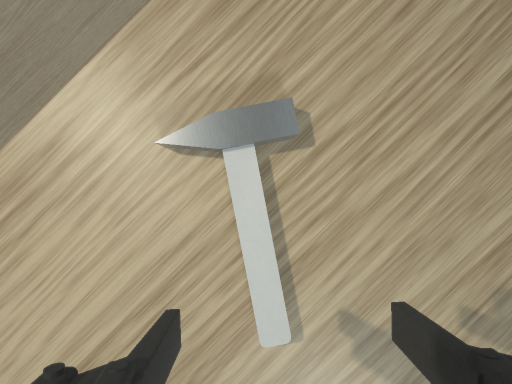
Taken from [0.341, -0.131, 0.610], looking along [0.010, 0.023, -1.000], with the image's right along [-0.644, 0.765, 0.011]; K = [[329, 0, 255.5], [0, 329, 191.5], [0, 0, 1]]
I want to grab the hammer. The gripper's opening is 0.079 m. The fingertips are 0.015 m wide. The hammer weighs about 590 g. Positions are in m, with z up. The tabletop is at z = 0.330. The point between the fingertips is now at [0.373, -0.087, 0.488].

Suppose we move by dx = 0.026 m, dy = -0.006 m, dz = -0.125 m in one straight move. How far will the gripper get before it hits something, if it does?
All the way
